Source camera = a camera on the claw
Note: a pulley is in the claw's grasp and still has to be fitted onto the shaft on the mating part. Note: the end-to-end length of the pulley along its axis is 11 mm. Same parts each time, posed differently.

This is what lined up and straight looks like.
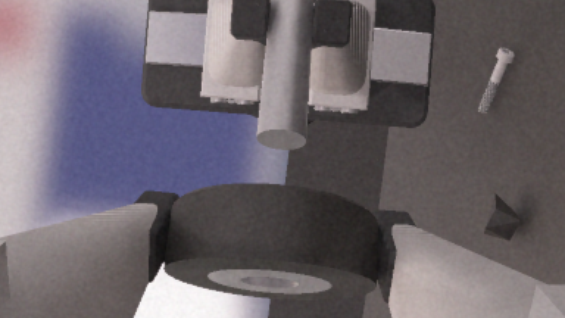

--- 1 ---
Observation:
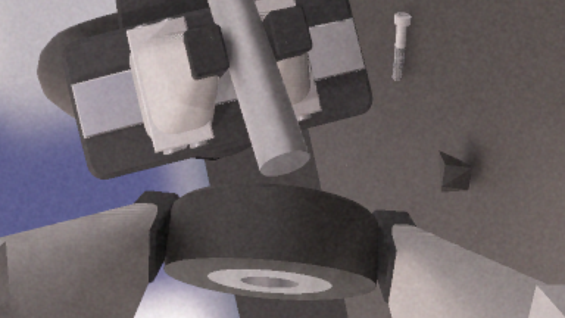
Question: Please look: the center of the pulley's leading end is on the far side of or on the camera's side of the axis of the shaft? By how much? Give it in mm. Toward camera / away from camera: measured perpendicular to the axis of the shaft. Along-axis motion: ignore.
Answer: Far side, 2.4 mm

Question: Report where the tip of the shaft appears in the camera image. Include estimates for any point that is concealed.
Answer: (285, 163)

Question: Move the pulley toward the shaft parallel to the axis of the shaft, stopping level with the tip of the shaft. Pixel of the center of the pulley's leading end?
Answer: (262, 176)

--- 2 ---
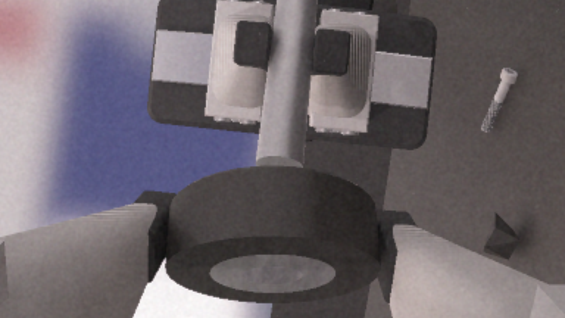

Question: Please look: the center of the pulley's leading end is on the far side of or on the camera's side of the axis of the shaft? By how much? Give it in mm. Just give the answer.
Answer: Camera's side, 5.9 mm

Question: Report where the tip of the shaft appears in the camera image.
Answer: (279, 165)

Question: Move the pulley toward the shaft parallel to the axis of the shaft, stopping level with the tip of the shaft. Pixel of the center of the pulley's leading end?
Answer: (279, 152)

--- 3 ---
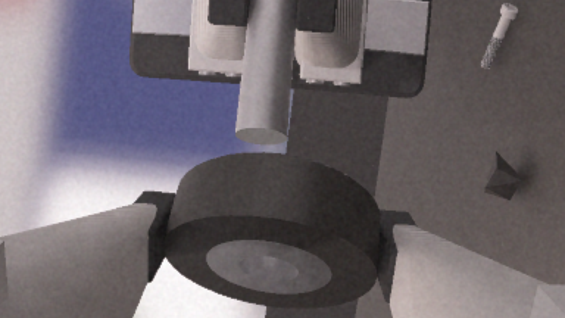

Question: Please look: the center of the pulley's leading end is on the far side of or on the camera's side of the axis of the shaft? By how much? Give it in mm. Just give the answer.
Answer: Far side, 3.5 mm

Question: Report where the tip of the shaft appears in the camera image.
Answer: (261, 136)

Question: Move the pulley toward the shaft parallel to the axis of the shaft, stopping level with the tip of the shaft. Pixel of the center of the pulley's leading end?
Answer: (283, 145)

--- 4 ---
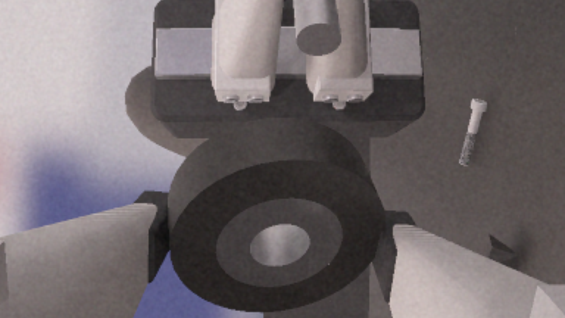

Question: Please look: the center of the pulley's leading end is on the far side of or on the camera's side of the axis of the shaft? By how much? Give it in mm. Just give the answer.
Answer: Far side, 6.9 mm

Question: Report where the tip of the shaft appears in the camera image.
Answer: (319, 40)

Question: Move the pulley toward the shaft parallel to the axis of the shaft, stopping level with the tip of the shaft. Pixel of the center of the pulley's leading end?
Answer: (266, 68)

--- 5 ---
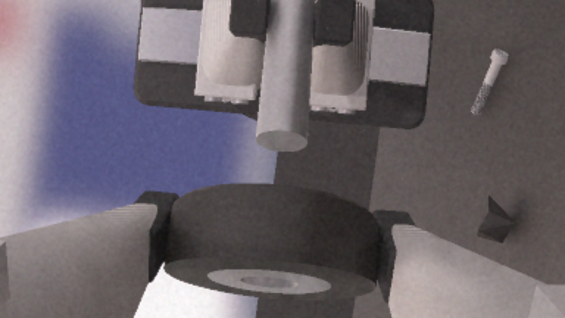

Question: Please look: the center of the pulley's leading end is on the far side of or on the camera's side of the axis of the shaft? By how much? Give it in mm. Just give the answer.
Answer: Far side, 3.6 mm

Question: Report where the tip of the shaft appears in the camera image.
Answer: (281, 141)

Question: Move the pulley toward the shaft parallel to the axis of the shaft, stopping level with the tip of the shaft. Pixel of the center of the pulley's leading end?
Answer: (280, 149)
